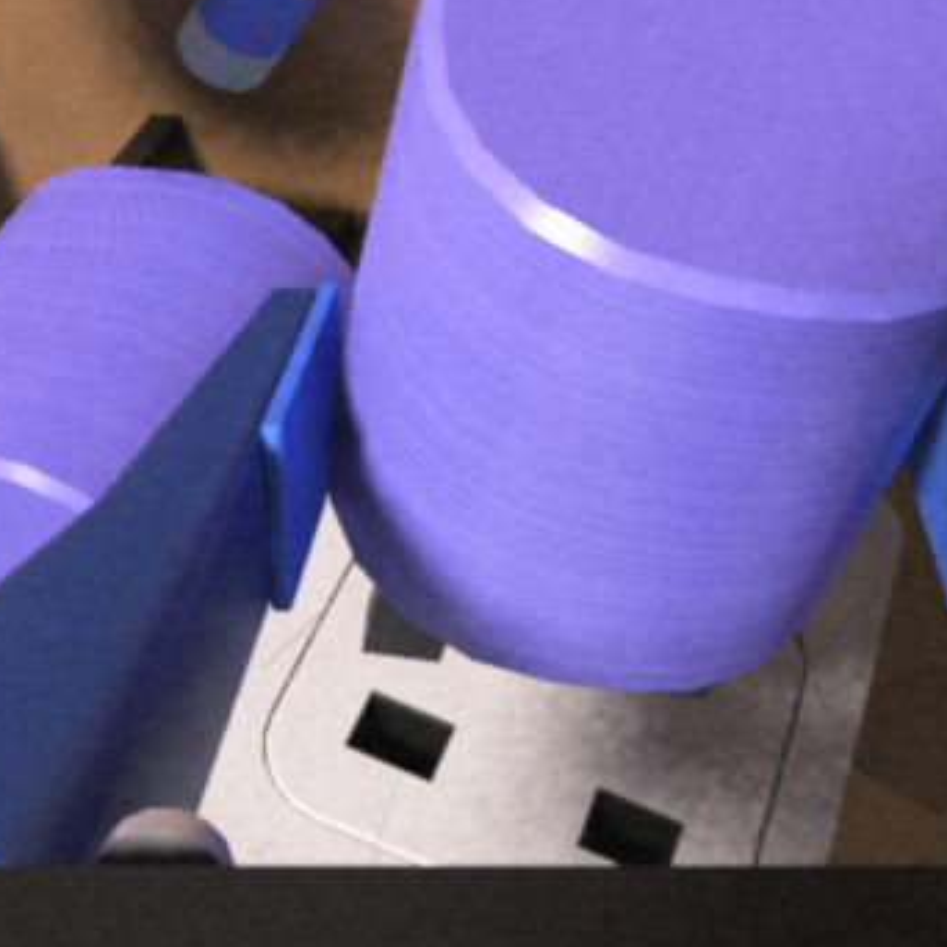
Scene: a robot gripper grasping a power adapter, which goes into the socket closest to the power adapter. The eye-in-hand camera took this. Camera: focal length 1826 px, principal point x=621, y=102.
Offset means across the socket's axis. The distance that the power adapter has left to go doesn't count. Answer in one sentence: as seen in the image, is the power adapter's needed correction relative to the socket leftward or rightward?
Its needed correction is rightward.

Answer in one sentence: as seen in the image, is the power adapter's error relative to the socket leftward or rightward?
Its error is leftward.

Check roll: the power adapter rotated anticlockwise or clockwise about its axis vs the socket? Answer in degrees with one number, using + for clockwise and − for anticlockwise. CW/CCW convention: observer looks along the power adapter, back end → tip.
-17.8

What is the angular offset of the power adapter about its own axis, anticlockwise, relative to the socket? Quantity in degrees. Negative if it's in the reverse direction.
17.8

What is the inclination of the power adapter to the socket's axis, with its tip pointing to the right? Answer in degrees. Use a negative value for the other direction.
-0.8

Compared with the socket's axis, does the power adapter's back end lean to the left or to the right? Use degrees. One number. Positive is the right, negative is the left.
0.8

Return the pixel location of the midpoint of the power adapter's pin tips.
x=539, y=557

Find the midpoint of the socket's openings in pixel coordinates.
x=550, y=695

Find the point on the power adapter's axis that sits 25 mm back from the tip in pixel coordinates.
x=610, y=372

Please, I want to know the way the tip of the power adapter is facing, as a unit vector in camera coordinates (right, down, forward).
[-0.24, 0.73, 0.64]

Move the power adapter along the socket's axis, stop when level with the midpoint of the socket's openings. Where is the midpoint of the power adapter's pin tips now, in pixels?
x=496, y=679
